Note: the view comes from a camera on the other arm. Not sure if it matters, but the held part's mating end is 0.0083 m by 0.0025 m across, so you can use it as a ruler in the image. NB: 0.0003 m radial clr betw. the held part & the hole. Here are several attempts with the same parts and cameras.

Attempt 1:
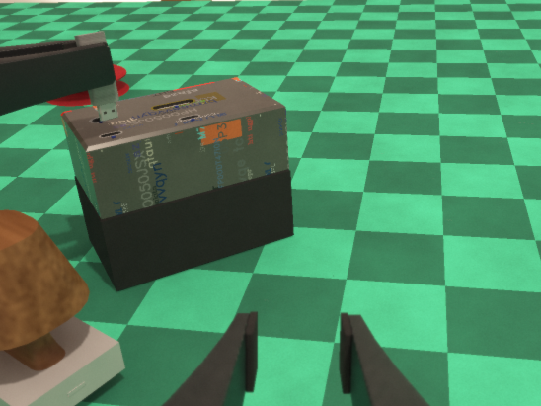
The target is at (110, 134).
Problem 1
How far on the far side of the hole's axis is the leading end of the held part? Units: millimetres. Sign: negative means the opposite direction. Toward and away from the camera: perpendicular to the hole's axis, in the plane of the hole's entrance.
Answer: -3.7
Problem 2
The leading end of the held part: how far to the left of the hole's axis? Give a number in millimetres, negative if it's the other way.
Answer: -0.8
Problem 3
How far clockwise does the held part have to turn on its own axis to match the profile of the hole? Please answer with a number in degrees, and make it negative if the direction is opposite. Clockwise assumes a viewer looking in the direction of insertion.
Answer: 11
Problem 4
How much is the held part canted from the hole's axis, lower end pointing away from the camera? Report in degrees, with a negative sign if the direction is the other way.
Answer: -9

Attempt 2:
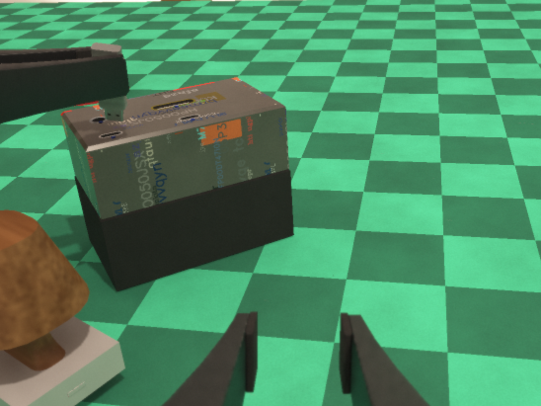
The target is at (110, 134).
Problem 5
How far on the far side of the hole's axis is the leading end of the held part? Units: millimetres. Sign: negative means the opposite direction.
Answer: 3.5
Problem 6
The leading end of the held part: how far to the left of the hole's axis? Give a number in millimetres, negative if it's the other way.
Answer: -3.0
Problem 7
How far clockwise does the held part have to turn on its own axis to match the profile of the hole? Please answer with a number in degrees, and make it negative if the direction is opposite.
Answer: -31
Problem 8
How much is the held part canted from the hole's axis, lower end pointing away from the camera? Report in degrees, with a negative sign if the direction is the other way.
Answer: 18

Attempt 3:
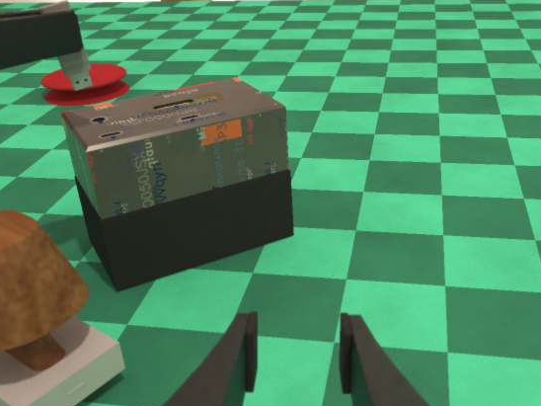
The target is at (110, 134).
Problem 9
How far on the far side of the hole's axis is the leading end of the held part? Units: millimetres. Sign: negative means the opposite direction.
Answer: 9.1
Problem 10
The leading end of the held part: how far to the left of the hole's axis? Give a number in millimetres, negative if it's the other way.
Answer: 7.2
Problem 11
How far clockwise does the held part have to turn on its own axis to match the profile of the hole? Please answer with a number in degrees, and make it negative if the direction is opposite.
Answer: 2
